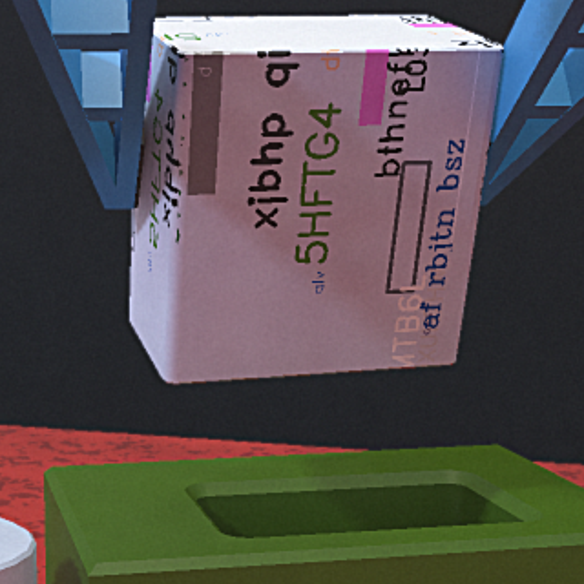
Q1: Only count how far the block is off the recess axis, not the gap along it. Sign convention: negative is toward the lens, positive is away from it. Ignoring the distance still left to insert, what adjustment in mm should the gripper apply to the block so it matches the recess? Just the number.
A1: 3.7
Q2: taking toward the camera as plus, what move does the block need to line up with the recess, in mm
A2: -3.7 mm
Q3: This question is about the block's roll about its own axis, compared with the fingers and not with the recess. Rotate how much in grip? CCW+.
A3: -9°
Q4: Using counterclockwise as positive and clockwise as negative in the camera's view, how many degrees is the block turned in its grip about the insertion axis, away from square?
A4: +9°
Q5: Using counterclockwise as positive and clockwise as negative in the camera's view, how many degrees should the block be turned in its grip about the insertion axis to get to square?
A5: -9°
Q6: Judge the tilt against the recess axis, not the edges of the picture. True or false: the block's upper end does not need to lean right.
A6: true
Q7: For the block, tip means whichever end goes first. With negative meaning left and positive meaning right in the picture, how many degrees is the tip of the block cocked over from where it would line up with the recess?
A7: -4°
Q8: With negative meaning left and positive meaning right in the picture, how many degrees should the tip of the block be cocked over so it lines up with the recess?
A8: 4°
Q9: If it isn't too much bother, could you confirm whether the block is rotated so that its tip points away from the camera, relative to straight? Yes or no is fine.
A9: Yes
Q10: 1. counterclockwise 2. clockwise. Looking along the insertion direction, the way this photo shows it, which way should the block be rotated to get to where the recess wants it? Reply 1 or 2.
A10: 2
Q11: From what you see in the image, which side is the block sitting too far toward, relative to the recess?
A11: The left
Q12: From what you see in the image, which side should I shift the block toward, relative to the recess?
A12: The right
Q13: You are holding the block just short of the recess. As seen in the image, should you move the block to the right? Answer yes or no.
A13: Yes
